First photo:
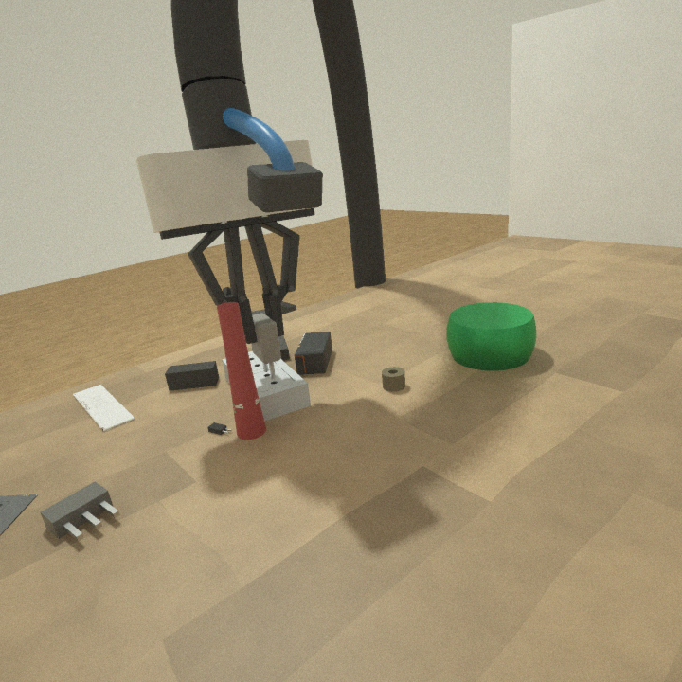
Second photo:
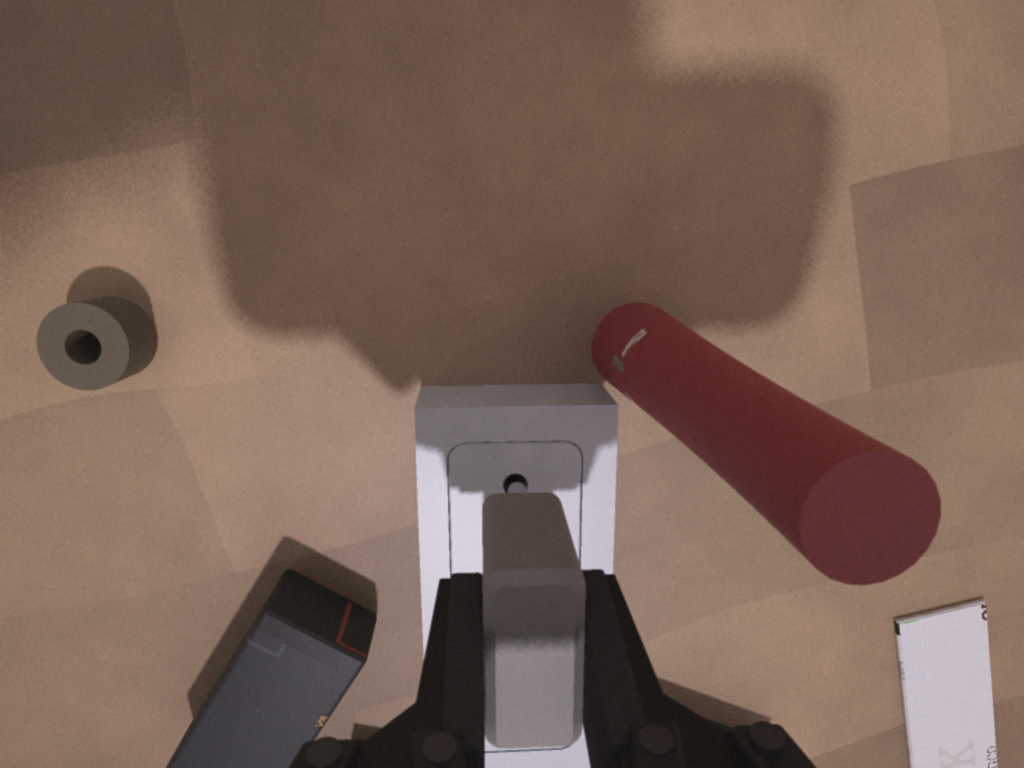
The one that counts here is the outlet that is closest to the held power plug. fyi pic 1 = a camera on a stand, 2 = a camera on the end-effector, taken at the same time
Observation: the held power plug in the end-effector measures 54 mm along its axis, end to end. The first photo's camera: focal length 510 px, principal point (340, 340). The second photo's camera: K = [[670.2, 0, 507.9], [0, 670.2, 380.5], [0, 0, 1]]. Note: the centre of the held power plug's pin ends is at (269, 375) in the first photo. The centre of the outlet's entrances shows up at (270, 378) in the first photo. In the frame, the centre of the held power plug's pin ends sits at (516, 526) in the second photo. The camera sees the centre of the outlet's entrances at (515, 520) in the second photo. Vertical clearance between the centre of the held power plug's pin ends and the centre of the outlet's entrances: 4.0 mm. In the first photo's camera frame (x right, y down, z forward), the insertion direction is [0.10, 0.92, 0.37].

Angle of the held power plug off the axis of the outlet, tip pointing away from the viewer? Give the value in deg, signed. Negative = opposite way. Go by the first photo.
0
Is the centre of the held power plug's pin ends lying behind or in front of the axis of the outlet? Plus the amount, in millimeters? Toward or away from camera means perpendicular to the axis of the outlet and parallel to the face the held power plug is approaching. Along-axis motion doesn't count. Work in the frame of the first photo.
In front, 0.4 mm
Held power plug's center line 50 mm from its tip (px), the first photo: (261, 322)
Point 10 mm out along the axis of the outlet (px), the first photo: (268, 368)
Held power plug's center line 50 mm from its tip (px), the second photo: (533, 654)
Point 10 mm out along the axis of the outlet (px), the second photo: (518, 539)
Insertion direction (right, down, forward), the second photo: [-0.05, -0.22, 0.97]
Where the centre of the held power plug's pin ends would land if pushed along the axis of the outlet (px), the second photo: (515, 519)
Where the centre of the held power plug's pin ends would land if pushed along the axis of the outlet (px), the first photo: (270, 379)
